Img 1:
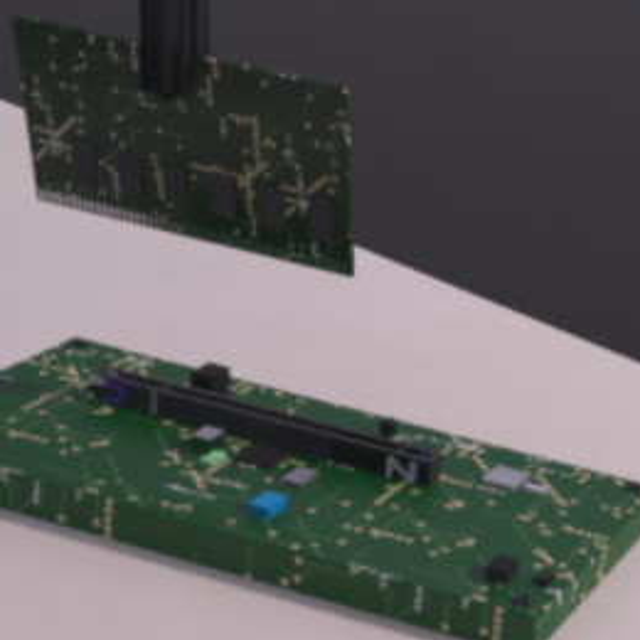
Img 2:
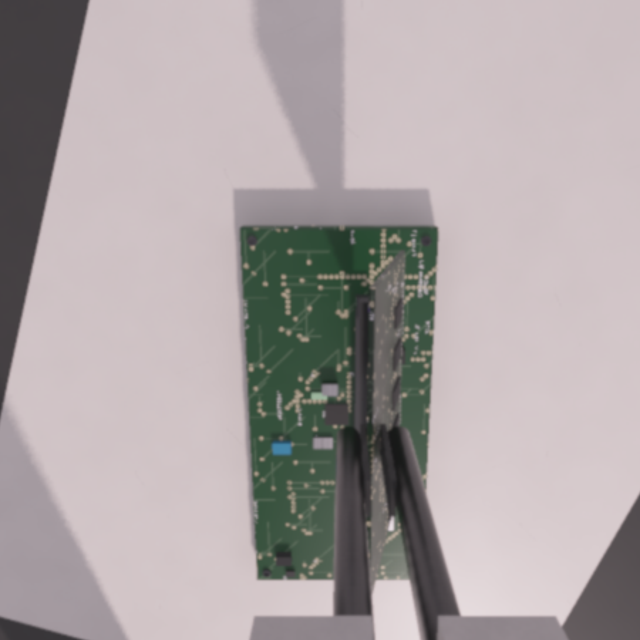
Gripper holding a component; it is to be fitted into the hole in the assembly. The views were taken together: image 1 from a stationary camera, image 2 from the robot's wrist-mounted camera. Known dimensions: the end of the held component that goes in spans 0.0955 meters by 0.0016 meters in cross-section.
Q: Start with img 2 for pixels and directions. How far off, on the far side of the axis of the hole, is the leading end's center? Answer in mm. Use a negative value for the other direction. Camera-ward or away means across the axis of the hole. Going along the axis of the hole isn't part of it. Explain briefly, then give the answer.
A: Img 2: leading end at (399,379), hole at (363,406)
Img 1: leading end at (193,237), hole at (263,412)
Let g be the gap along the axis, d the offset away from img 2's camera, and s the offset to the right in img 2
s ≈ 16.1 mm
In img 2 it looks -8.6 mm out along the axis: 0.45 g + 0.89 d - 0.07 s = -8.6
In img 1 it looks 45.8 mm out along the axis: 0.92 g - 0.13 d + 0.37 s = 45.8
Solving: g = 39.3 mm, d = -28.3 mm
=> -28.3

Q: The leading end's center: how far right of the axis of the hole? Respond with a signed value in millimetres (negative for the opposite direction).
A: +16.1

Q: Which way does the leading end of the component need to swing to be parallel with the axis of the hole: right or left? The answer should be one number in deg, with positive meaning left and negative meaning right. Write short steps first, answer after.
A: Leading end at (399,379)
50 mm back along its center line: (372,451)
If it were straight, that would be at (418,453)
The difference has a component of 44.7 px left
At about 3.63 px/mm, that's 44.7 / 3.63 = 12.3 mm
Its tail end leans asin(12.3 / 50) = 14° that way, so its leading end points right
=> +14
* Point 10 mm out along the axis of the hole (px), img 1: (265,377)
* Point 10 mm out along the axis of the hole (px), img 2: (364,416)
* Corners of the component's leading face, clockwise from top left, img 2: (400,257), (405,257), (398,487), (393,486)
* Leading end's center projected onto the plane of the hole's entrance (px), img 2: (389,342)
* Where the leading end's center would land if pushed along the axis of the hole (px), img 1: (185,373)

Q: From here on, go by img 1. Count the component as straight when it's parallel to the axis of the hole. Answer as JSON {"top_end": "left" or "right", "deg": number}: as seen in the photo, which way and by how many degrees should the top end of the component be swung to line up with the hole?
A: {"top_end": "right", "deg": 7}

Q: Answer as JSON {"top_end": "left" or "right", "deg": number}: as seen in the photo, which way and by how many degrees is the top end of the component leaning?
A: {"top_end": "left", "deg": 7}
